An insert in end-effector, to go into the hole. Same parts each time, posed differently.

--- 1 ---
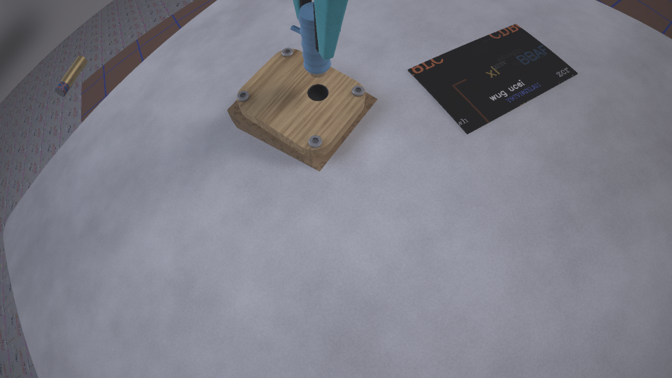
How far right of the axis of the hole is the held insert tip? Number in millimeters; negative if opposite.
0.5
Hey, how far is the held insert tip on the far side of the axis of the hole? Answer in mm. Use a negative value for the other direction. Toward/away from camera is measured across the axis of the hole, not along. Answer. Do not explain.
1.6
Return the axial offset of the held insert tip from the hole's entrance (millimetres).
15.1 mm

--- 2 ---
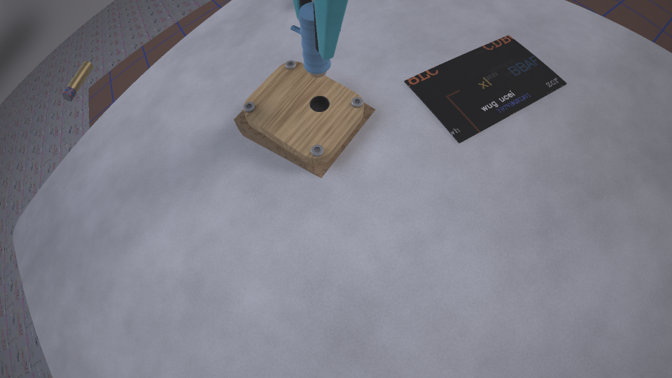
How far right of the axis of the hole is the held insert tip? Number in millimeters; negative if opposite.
0.0
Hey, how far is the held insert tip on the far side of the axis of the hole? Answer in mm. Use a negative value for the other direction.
0.0
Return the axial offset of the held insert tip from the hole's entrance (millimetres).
27.7 mm

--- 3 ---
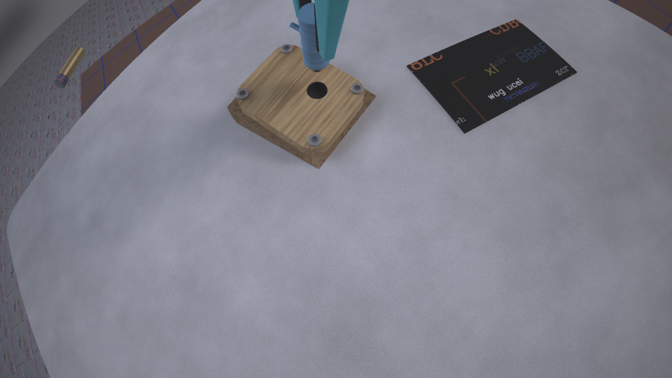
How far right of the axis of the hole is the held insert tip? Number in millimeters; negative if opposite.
0.8
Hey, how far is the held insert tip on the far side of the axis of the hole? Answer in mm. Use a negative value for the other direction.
4.5
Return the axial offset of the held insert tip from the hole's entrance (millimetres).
15.3 mm

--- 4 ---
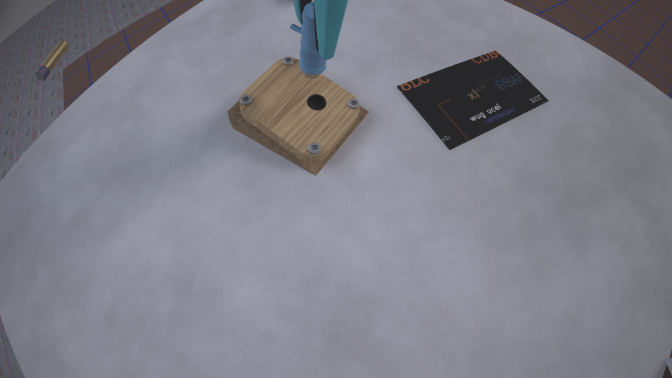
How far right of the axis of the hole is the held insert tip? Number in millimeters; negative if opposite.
-4.9
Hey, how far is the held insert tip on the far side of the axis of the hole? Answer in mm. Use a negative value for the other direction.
-3.0
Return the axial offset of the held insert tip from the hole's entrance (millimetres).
28.3 mm

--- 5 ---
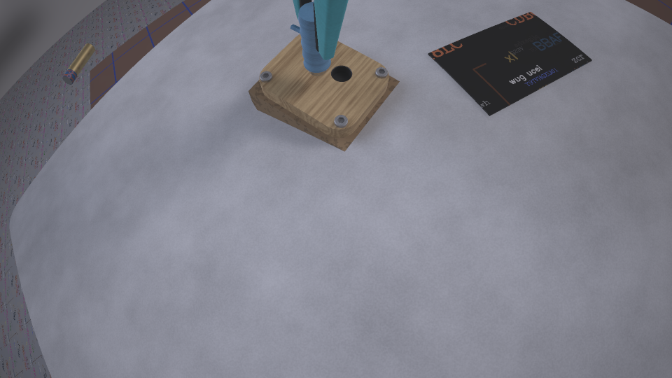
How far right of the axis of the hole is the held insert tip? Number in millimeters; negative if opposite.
-11.5
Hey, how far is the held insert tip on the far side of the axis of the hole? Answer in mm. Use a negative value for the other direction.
-5.1
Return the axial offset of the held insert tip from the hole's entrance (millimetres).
10.2 mm
